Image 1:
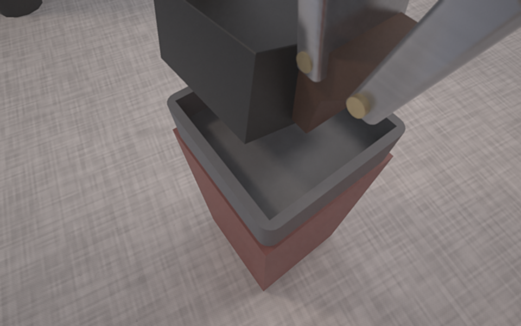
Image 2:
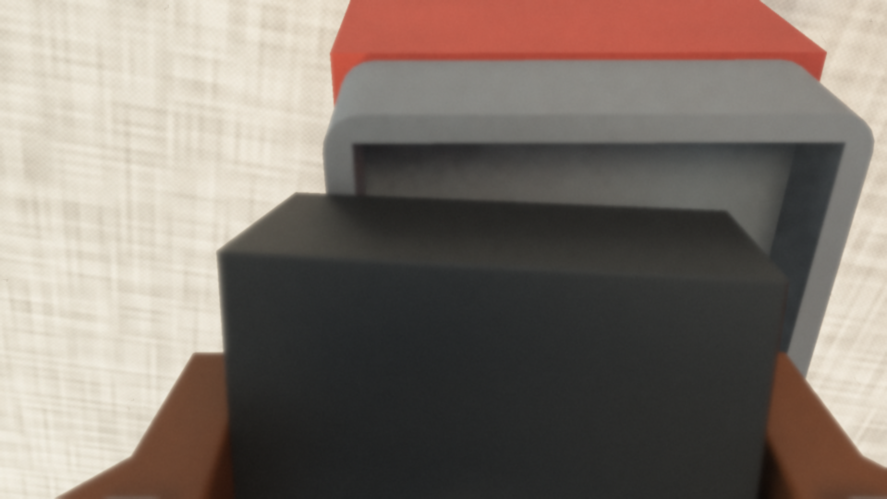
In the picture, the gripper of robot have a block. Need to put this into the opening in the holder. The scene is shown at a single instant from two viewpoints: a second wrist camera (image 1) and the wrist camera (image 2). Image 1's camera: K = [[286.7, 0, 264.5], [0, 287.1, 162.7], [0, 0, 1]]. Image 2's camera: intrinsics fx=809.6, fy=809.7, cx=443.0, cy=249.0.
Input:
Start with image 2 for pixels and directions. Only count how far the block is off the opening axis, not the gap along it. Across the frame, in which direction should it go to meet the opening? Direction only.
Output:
right
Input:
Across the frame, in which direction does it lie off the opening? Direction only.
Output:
left
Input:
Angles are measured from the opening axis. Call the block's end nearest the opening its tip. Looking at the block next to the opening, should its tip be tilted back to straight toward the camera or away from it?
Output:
Its tip should be tilted back toward the camera.
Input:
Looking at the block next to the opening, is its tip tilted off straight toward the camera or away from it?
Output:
Its tip is tilted off away from the camera.
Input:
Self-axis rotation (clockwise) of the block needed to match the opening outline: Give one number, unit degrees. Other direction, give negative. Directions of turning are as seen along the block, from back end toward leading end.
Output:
0
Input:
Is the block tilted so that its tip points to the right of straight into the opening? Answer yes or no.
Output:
yes
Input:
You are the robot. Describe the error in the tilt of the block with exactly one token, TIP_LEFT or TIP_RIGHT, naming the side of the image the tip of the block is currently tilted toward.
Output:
TIP_RIGHT
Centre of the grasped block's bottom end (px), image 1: x=261, y=77
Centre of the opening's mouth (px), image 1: x=283, y=113
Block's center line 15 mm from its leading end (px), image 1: x=267, y=37
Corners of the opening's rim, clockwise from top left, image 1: x=175, y=100, x=293, y=40, x=397, y=126, x=269, y=220
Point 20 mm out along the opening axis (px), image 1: x=287, y=73
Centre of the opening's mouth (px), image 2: x=578, y=339
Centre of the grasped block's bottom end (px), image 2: x=497, y=395
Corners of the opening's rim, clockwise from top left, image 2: x=351, y=143, x=845, y=142, x=749, y=488, x=374, y=489
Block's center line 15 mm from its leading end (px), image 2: x=490, y=454
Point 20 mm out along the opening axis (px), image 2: x=601, y=441
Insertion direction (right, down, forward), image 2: [0.00, -0.52, 0.85]
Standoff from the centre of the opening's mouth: 9.8 mm
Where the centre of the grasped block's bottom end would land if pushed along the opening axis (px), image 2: x=493, y=348
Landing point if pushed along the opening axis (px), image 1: x=261, y=96
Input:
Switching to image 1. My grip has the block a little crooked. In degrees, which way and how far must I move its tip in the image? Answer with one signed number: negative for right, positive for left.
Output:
-7°
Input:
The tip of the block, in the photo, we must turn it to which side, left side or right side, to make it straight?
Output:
right
